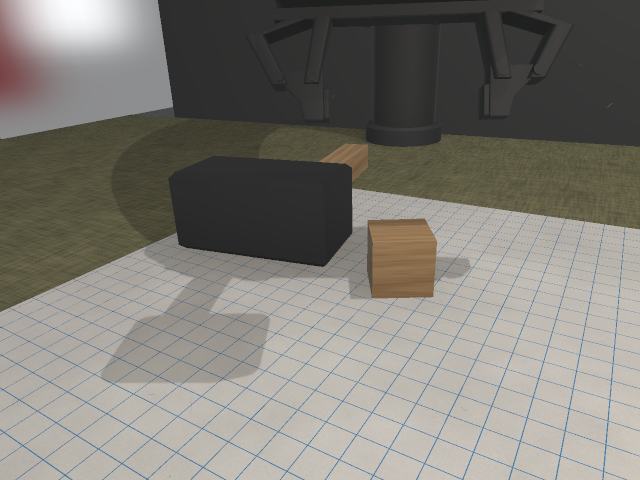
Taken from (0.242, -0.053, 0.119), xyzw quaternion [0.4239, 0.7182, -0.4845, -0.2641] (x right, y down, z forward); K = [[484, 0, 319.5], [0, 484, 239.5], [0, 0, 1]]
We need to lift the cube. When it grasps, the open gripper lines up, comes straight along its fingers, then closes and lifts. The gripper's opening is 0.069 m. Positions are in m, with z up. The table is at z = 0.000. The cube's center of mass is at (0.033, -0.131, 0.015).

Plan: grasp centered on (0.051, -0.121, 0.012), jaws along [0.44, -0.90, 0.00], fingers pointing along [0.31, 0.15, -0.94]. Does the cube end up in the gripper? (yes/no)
yes
